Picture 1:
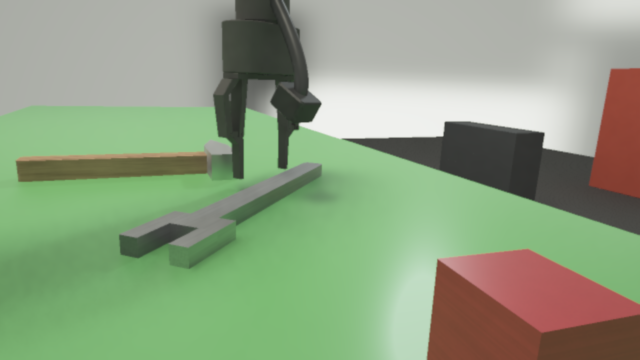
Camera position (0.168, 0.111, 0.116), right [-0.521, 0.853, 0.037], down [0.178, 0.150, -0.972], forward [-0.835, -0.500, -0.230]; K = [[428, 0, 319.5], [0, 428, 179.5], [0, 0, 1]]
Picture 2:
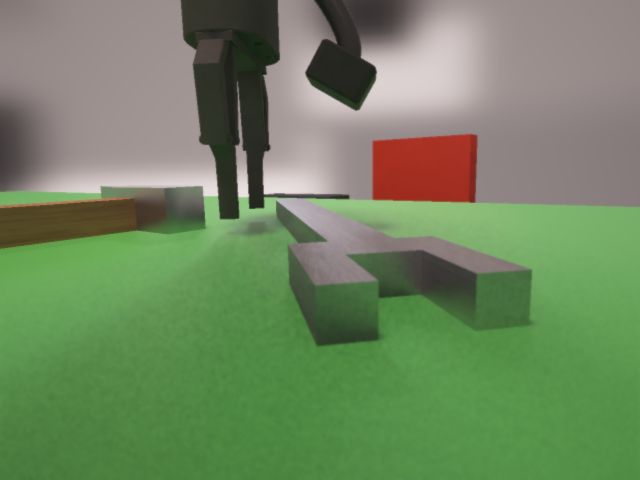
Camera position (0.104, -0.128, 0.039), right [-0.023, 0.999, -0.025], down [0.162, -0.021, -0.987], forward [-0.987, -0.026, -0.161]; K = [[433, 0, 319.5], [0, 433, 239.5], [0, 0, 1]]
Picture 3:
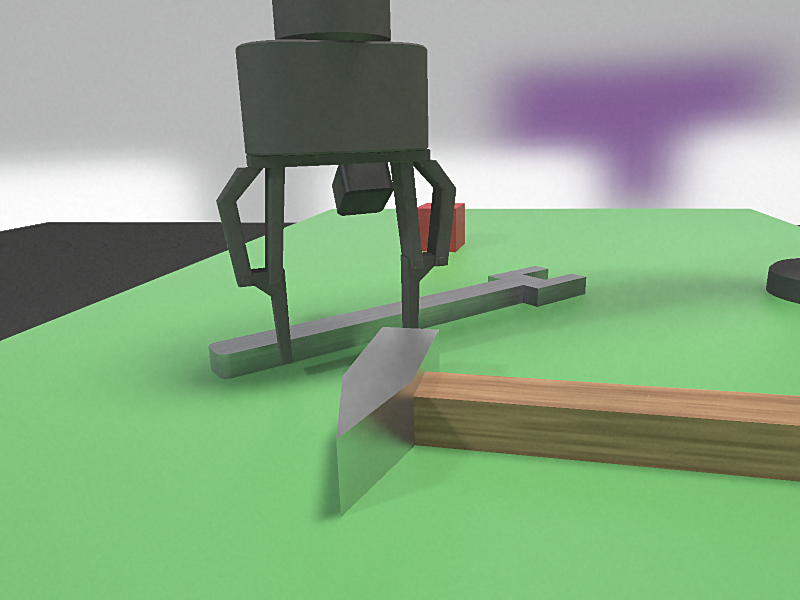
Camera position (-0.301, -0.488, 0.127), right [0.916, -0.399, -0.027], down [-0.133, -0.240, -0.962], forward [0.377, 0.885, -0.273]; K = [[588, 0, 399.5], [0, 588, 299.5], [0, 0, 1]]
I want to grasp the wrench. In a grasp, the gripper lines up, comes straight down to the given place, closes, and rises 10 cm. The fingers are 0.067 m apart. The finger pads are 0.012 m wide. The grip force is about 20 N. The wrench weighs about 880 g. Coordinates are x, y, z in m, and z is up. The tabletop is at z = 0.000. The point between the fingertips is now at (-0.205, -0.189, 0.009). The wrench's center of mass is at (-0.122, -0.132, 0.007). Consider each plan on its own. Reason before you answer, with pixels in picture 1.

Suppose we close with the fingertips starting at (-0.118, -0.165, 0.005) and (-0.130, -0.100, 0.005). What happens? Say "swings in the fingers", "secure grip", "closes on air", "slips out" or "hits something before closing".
Open fingertips: (223, 196) and (287, 205)
Their height above the table: 0.005 m
Way in: clear.
The fingers overlap it by 0.009 m from their tips.
Width at the pads: 0.023 m
Once gripped, the pads press on it head-on.
Weight: about 880 g
Center of mass: (253, 199), 0.003 m horizontally from the middle of where it's gripped
The pads can hold that.
Answer: secure grip

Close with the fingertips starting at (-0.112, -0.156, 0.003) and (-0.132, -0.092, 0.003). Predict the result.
Open fingertips: (225, 201) and (295, 208)
Their height above the table: 0.003 m
Way in: clear.
The fingers overlap it by 0.011 m from their tips.
Width at the pads: 0.024 m
Once gripped, the pads press on it about 5° from head-on.
Weight: about 880 g
Center of mass: (253, 199), 0.002 m horizontally from the middle of where it's gripped
The pads can hold that.
Answer: It's held firmly, and lifts cleanly.

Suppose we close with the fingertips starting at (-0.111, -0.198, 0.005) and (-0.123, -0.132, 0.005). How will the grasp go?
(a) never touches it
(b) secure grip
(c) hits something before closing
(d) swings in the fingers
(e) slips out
Open fingertips: (192, 192) and (253, 201)
Their height above the table: 0.005 m
Way in: a finger hits the wrench at (261, 191).
Answer: c

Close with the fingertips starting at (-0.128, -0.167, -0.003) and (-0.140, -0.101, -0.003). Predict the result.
Open fingertips: (229, 201) and (292, 211)
Their height above the table: -0.003 m
Way in: a finger hits the table at (225, 201).
Answer: A finger hits the table on the way in.

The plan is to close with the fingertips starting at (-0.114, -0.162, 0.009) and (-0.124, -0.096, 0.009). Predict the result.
Open fingertips: (222, 193) and (287, 204)
Their height above the table: 0.009 m
Way in: clear.
The fingers overlap it by 0.005 m from their tips.
Width at the pads: 0.024 m
Once gripped, the pads press on it head-on.
Weight: about 880 g
Center of mass: (253, 199), 0.004 m horizontally from the middle of where it's gripped
The pads can hold that.
Answer: It's held firmly, and lifts cleanly.

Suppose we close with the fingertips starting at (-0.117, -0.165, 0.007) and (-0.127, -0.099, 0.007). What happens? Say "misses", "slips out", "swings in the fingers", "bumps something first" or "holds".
Open fingertips: (222, 194) and (286, 204)
Their height above the table: 0.007 m
Way in: clear.
The fingers overlap it by 0.007 m from their tips.
Width at the pads: 0.024 m
Once gripped, the pads press on it head-on.
Weight: about 880 g
Center of mass: (253, 199), 0.001 m horizontally from the middle of where it's gripped
The pads can hold that.
Answer: holds
